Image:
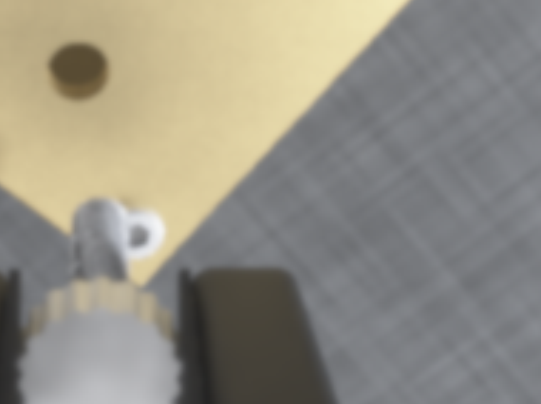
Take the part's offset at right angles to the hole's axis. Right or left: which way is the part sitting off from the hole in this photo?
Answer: right

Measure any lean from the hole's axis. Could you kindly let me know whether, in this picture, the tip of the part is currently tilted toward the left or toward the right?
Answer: The tip is tilted toward the right.

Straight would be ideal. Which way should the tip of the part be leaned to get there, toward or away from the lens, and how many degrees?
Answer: Away from the lens, 4.0°

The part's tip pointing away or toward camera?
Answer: toward

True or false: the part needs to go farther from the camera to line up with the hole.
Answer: False
